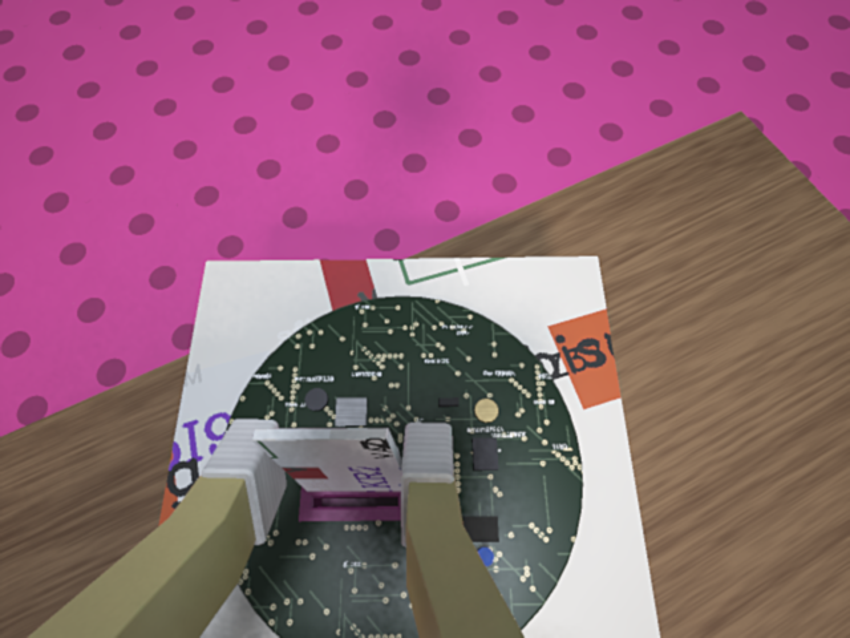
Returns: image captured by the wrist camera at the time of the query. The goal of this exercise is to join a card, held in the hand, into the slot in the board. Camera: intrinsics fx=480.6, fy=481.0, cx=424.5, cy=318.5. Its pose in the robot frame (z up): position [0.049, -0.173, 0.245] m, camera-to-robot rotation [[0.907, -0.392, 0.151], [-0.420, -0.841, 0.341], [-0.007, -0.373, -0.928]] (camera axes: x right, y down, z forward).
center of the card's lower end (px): (359,486)
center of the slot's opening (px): (355,501)
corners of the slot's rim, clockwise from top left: (313,497), (398,496), (398,506), (312,507)
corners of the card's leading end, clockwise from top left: (308,481), (411,482), (411,491), (307,491)
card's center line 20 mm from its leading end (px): (336,457)
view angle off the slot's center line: 8°
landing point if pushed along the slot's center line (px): (374,492)
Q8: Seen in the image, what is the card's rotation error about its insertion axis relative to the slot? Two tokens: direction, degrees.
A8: clockwise 2
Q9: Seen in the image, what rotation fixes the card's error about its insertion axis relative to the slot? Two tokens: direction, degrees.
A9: anticlockwise 2
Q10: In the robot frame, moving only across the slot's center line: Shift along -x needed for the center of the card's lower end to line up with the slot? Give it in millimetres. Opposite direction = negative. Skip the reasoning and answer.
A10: 5.8
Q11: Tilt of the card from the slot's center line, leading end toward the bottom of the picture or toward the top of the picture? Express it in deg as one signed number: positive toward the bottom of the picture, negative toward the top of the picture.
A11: 13
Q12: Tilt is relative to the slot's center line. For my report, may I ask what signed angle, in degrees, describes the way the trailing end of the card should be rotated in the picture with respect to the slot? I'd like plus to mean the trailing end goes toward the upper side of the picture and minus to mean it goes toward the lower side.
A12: -13°
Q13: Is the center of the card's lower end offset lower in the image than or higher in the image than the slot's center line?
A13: higher
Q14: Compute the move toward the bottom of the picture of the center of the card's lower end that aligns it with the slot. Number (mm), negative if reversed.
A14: 2.6
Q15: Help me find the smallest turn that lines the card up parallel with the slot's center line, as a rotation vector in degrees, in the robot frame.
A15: [14, 0, 0]
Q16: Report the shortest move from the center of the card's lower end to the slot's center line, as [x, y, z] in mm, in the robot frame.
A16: [-5.8, -0.2, 0.0]
